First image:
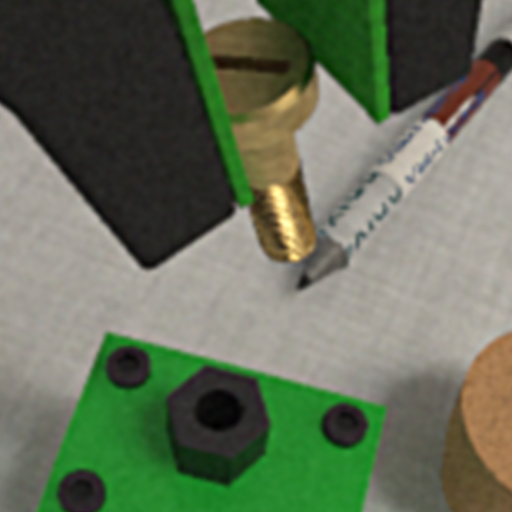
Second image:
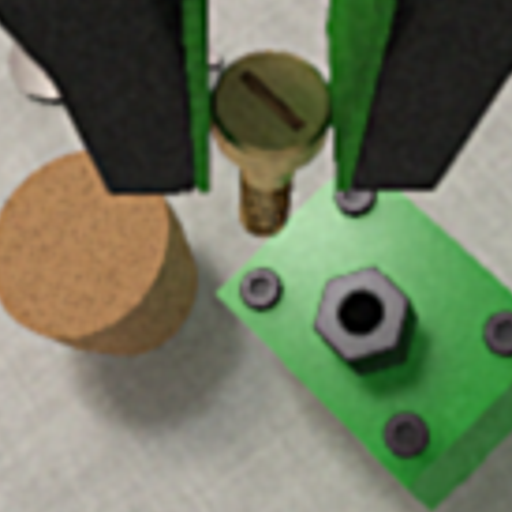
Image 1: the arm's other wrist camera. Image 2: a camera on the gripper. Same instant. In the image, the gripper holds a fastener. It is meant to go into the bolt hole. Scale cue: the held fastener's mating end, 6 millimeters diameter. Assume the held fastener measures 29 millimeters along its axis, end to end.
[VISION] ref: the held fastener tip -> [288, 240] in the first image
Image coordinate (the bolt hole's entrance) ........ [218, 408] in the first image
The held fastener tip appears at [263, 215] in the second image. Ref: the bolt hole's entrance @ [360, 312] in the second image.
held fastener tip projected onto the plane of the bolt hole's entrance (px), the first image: [256, 402]

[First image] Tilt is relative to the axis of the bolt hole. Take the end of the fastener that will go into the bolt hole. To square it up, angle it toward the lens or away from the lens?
Toward the lens

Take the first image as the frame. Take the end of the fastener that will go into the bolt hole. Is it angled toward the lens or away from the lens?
Away from the lens
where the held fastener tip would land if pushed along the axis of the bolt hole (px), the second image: [327, 303]
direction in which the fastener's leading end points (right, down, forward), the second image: [0.02, 0.28, 0.96]
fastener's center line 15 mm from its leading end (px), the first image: [266, 158]
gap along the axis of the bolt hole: 34.8 mm

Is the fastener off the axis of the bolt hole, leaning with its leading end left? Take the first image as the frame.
no

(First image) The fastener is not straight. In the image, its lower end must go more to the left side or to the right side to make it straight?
left
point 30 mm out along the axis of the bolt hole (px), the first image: [235, 273]
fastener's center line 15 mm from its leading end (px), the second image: [267, 161]
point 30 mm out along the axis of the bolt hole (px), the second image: [314, 240]
